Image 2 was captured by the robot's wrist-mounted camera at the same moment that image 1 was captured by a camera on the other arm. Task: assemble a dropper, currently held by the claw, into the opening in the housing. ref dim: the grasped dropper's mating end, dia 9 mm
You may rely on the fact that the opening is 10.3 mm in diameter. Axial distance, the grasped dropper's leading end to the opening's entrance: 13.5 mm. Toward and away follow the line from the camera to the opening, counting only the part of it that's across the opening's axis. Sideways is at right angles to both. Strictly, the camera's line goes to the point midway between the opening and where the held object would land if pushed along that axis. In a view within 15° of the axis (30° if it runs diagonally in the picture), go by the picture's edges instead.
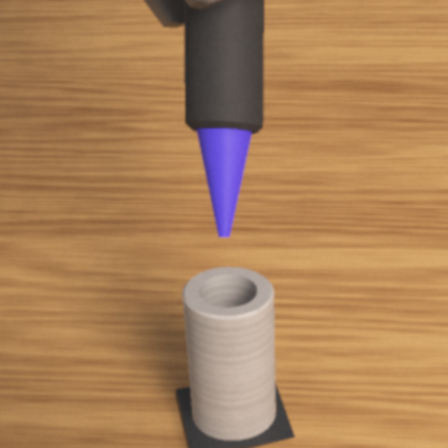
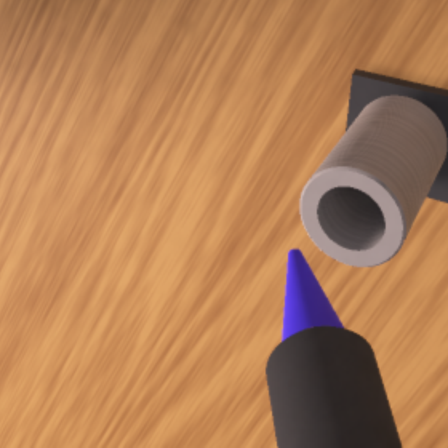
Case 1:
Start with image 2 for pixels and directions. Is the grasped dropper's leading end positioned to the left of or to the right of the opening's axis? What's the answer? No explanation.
left
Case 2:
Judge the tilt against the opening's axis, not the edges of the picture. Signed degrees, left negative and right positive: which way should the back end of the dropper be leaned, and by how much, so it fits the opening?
-31°
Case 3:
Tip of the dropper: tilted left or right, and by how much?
Left by 31°
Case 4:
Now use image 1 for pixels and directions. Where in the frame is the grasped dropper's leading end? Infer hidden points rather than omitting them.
[224, 237]
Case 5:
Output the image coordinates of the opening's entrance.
[228, 290]
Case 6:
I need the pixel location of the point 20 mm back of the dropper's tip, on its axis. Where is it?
[224, 114]
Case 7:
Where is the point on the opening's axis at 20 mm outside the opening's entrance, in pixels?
[223, 191]
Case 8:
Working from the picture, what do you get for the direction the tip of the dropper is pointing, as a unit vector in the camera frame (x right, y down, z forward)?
[-0.03, 0.99, 0.14]
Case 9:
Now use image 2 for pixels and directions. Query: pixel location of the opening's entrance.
[350, 218]
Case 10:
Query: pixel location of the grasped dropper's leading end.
[294, 253]
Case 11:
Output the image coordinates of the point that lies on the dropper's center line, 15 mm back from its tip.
[315, 343]
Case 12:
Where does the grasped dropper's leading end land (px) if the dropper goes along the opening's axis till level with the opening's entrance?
[327, 206]
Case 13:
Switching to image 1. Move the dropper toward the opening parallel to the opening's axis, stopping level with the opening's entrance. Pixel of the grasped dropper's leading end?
[227, 302]
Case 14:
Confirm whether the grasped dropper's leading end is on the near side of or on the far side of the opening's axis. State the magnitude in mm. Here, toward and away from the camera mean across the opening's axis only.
3.7 mm to the near side
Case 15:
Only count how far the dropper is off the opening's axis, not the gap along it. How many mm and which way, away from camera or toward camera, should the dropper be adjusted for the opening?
3.7 mm away from the camera.
